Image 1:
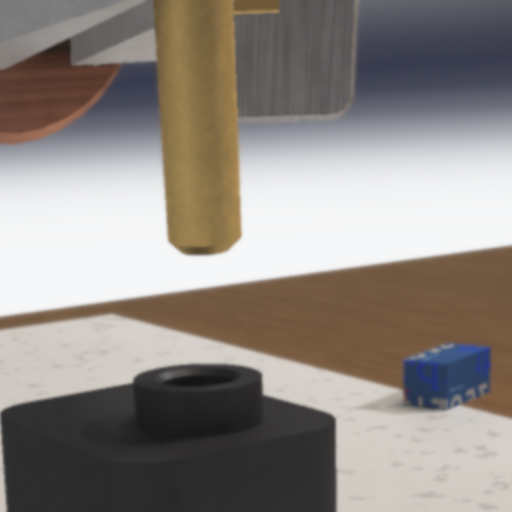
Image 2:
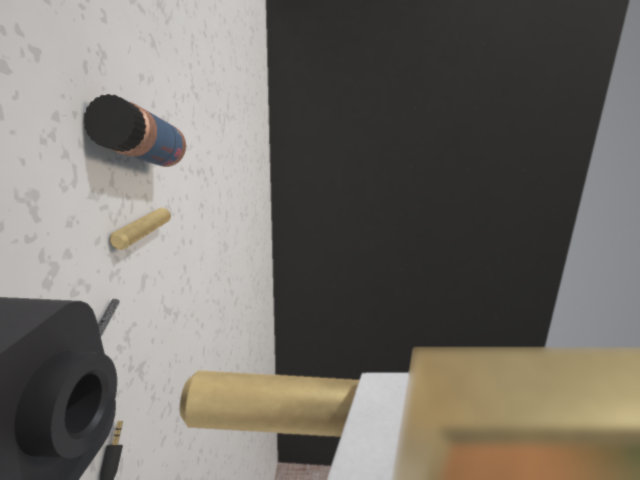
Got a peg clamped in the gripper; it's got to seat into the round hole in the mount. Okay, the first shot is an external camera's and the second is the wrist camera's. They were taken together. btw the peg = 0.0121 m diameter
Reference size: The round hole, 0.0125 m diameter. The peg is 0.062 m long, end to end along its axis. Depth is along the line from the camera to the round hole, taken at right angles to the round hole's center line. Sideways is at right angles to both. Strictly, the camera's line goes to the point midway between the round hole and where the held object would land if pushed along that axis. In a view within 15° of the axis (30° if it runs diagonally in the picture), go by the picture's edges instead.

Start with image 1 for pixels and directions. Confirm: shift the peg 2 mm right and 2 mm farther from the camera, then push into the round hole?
No. That move goes the wrong way. Tilt the peg's back end 5.2° farther from the camera, pivoting on its tip. Move the peg 2 mm left and 2 mm farther from the camera. Then guide it straight in.
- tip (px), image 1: (205,250)
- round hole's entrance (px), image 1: (197,376)
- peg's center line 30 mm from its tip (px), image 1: (195,61)
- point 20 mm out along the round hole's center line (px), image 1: (193,258)
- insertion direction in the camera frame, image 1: [0.06, 0.97, 0.24]
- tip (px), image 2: (185,397)
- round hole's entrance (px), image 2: (88,403)
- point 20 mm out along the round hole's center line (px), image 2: (175,408)
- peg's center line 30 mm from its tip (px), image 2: (316,405)
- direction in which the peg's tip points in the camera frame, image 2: [-1.00, -0.07, -0.03]
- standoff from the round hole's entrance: 21 mm
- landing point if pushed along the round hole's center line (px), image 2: (95,392)
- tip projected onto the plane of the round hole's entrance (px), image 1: (209,378)
